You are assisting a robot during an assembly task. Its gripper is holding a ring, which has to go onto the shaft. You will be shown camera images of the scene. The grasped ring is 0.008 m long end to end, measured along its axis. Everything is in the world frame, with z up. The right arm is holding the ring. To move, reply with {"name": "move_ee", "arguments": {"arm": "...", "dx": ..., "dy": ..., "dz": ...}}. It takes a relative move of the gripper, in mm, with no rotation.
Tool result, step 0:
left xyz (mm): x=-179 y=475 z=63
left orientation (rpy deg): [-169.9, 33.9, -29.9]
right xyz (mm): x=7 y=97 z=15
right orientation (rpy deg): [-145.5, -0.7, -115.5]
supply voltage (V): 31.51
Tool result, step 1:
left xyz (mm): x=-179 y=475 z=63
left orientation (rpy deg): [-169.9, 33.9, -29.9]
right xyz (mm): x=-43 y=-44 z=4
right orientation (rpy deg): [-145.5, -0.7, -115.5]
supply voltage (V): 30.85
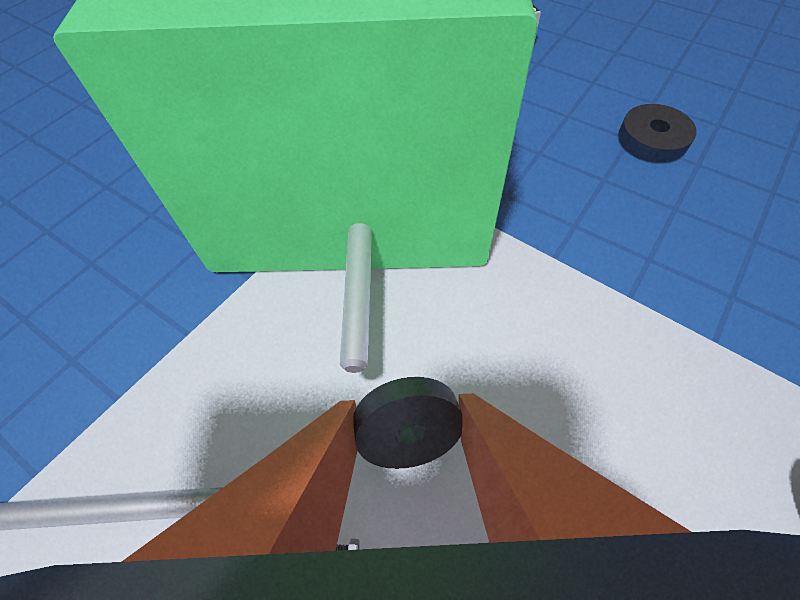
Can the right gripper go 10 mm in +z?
{"name": "move_ee", "arguments": {"arm": "right", "dx": 0, "dy": 0, "dz": 10}}
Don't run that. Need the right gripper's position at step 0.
x=7 y=97 z=15
